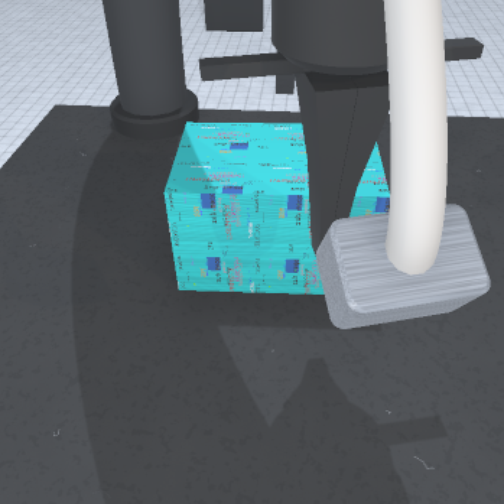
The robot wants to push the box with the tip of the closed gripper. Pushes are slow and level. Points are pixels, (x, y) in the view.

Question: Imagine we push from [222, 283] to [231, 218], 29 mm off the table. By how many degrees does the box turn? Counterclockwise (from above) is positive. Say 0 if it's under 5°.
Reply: -31
